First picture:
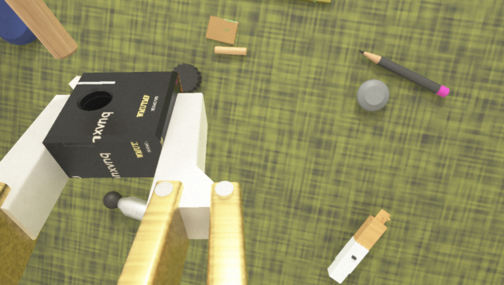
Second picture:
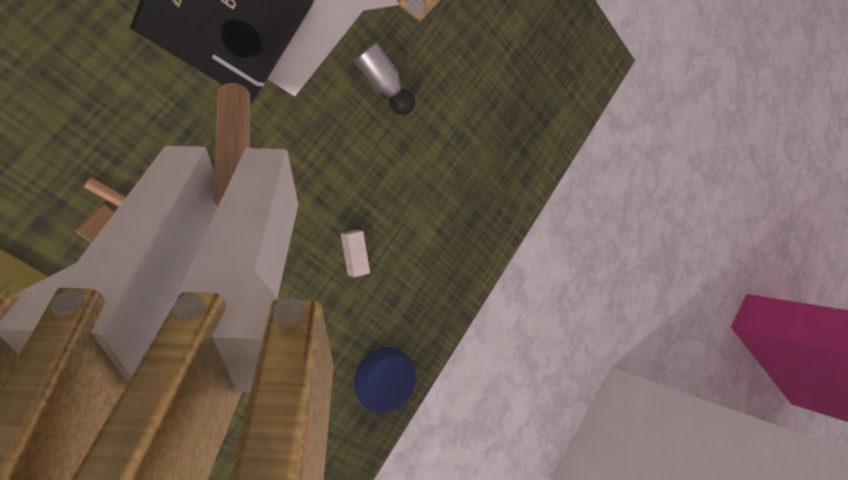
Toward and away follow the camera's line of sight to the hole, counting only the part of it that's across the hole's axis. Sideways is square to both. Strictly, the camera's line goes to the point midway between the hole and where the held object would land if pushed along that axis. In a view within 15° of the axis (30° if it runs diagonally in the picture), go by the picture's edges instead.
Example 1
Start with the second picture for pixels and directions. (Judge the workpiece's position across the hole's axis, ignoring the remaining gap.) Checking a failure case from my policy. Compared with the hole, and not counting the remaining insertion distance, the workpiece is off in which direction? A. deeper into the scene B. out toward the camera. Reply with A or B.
A
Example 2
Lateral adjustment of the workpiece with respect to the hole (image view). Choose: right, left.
Left
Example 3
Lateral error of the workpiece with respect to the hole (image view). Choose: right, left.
Right
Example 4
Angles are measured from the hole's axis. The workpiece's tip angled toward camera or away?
toward
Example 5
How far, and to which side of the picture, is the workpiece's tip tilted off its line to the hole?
17.3° to the left
